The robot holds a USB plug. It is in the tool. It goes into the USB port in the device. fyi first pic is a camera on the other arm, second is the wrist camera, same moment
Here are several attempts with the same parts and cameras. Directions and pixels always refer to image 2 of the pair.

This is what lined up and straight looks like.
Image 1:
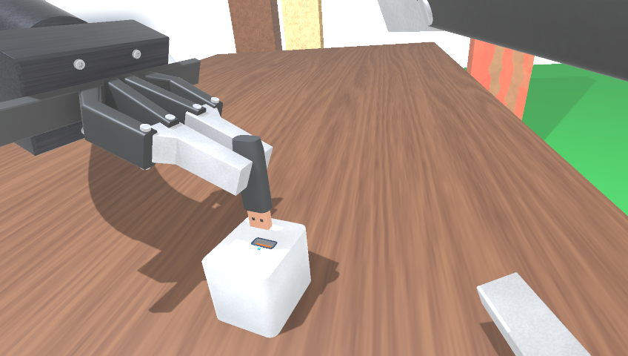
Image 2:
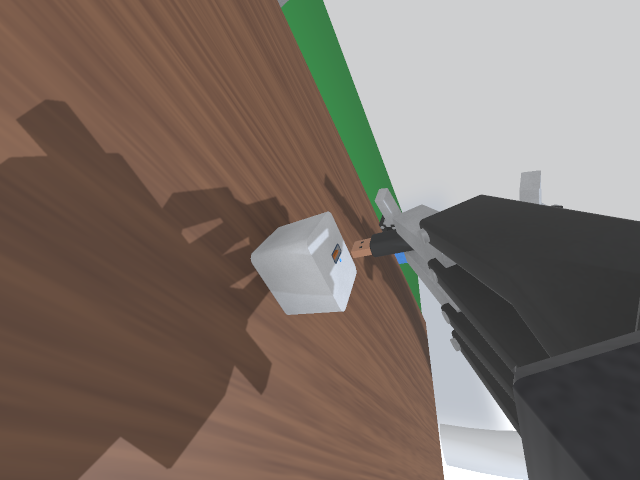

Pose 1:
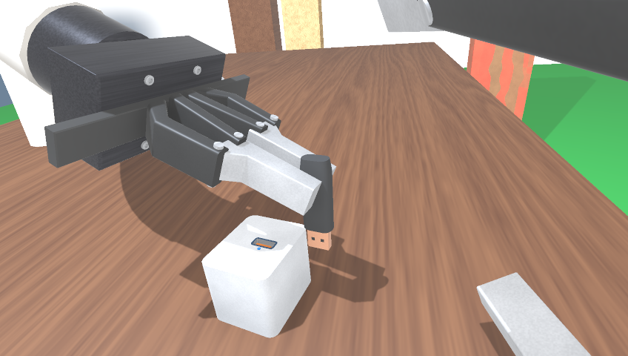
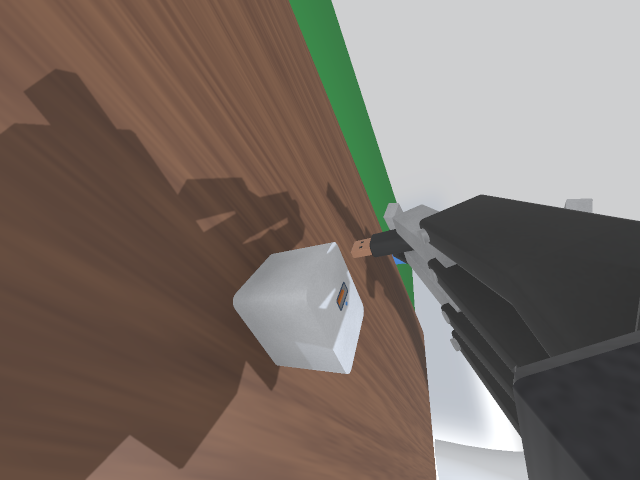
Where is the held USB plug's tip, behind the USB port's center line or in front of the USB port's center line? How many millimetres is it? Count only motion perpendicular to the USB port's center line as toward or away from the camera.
Behind, 22.1 mm
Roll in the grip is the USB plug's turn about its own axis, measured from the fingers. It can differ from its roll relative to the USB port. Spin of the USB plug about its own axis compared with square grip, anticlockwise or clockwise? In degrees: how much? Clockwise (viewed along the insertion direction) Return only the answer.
Anticlockwise, 1°
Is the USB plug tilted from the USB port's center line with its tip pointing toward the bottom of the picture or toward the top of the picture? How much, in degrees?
Down, 2°
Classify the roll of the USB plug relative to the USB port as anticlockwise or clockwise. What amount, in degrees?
Anticlockwise, 1°

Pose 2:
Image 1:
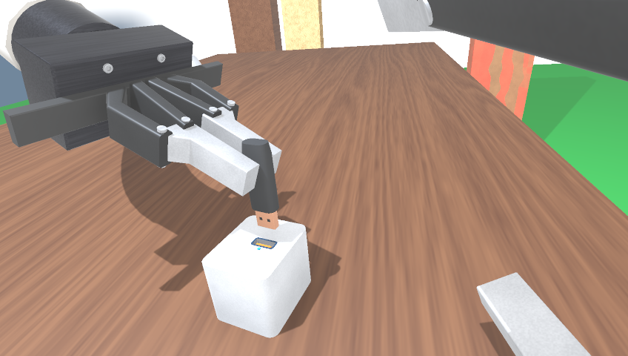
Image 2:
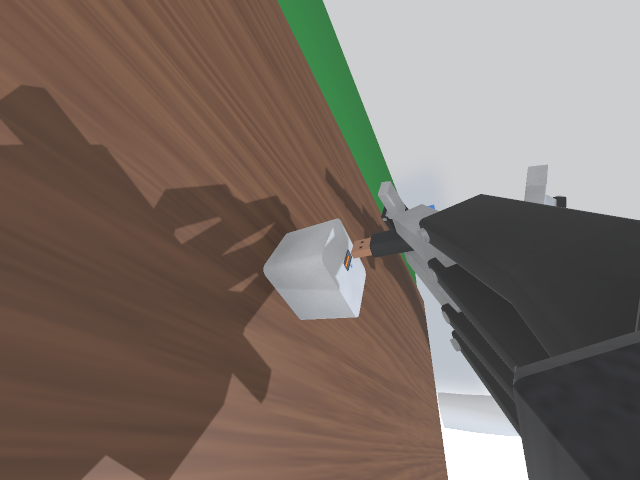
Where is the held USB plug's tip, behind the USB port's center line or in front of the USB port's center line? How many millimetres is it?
In front, 4.5 mm
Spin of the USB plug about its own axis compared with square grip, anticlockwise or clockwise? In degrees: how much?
Anticlockwise, 3°
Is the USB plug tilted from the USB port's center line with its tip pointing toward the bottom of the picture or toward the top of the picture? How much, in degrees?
0°
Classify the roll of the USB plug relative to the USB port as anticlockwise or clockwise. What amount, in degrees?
Clockwise, 2°

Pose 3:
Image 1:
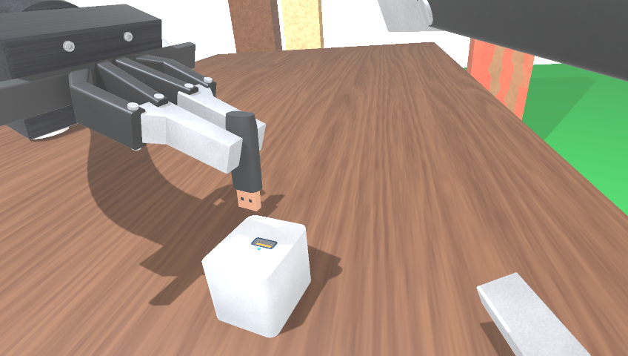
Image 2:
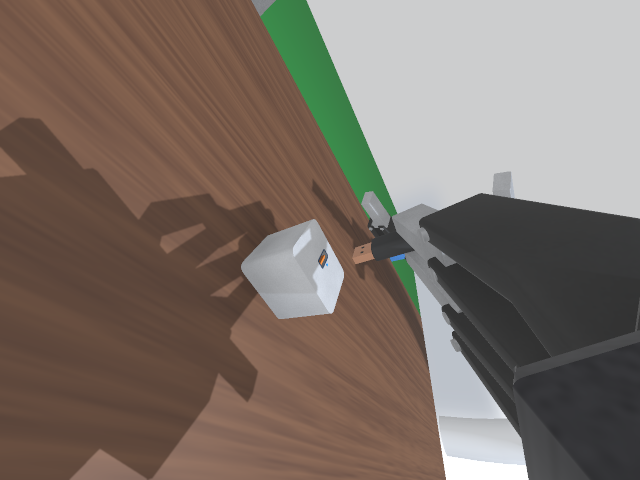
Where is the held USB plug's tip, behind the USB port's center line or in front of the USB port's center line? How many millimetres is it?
In front, 3.9 mm
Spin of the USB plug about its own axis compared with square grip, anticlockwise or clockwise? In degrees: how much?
Clockwise, 1°
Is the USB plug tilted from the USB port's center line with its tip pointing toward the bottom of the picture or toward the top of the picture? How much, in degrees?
Down, 4°
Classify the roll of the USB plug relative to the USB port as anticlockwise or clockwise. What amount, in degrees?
Clockwise, 2°
